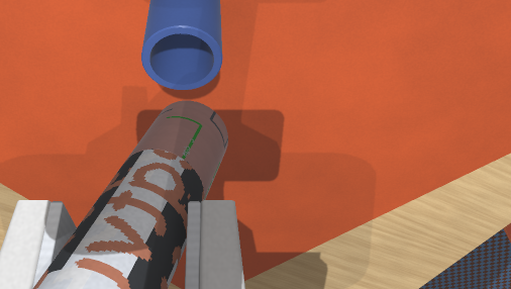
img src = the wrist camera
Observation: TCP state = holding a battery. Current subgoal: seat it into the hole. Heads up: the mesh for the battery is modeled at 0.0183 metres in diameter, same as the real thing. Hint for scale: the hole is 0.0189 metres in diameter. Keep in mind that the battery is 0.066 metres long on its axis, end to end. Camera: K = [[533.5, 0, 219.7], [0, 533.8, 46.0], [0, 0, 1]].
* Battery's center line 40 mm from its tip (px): [127, 247]
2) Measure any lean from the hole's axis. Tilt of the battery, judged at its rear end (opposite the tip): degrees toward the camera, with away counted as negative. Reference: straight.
14°
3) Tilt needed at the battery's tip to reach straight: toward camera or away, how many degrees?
Toward, 14°
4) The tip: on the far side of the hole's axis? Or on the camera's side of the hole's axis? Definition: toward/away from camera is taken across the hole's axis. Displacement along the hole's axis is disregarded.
Camera's side
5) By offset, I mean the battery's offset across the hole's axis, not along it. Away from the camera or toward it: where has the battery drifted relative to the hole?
Toward it
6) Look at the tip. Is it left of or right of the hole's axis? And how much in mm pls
Right, 4 mm
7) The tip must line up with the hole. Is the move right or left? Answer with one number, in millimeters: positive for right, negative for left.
-4
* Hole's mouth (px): [181, 60]
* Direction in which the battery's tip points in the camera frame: [0.23, -0.34, 0.91]
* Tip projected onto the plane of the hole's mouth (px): [194, 52]
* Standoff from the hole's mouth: 33 mm
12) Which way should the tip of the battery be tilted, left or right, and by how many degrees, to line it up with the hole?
Left, 15 degrees
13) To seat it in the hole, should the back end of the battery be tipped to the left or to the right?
right
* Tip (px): [191, 134]
